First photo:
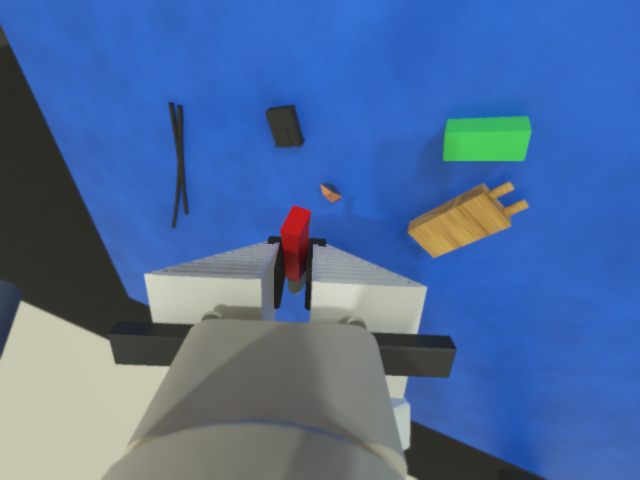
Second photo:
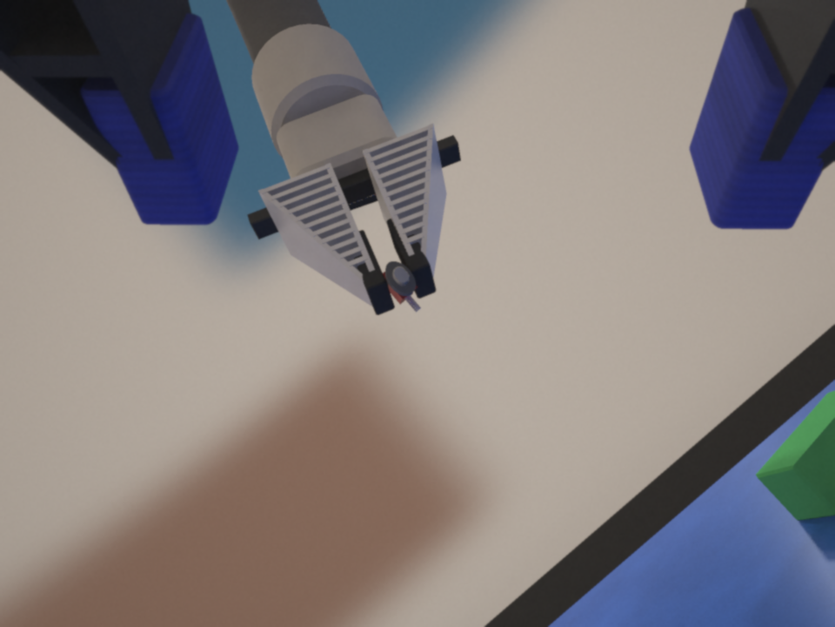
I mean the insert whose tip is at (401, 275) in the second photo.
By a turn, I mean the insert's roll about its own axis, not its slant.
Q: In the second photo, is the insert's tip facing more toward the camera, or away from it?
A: toward
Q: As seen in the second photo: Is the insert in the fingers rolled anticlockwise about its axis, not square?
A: yes
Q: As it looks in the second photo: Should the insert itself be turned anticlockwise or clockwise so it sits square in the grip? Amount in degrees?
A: clockwise, 18°
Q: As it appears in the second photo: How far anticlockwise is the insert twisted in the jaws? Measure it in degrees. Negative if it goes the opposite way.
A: +18
